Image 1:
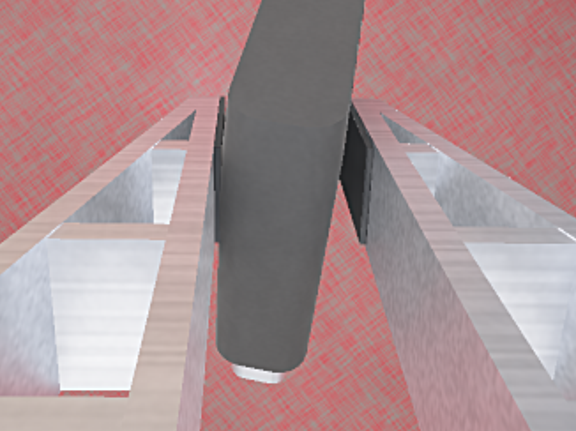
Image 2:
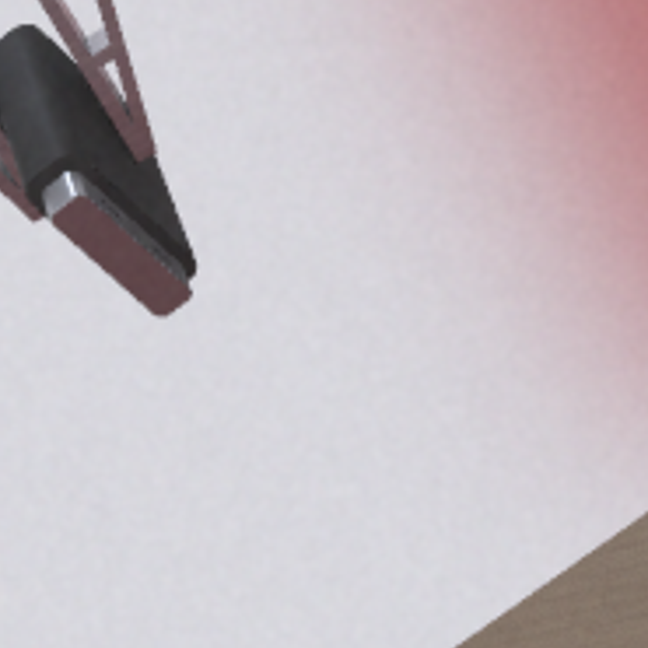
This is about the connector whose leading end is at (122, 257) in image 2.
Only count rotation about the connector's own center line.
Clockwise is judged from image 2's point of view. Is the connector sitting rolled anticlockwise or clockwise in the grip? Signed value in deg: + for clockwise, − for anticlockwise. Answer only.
-11
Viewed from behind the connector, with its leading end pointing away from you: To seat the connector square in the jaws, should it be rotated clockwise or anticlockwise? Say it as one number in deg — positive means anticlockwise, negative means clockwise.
11
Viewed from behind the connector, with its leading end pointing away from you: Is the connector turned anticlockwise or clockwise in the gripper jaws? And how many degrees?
Clockwise, 11 degrees
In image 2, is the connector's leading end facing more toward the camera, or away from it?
Toward
